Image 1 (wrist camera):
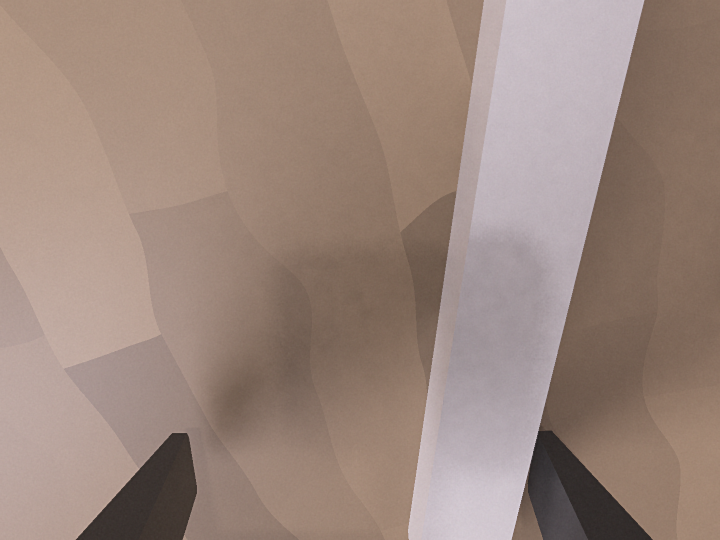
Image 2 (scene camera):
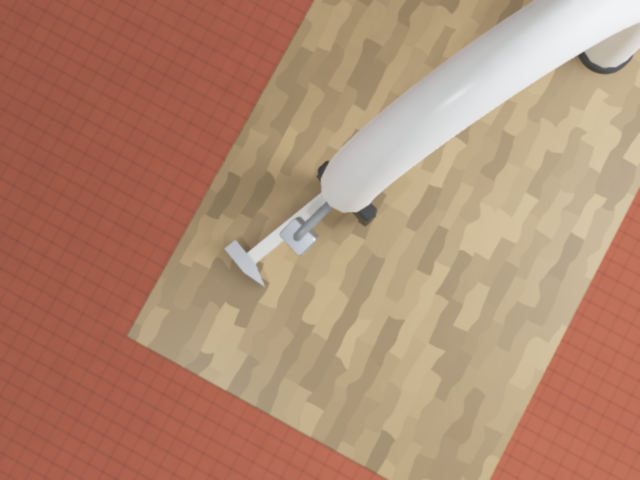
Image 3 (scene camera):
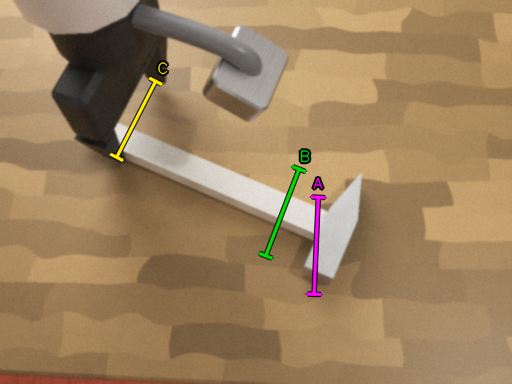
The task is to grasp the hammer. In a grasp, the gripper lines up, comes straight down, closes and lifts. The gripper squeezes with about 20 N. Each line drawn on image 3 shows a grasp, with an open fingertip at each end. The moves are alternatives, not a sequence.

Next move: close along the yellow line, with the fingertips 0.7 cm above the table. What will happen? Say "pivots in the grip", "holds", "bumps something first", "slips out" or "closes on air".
pivots in the grip

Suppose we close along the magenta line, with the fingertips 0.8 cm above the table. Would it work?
Yes.
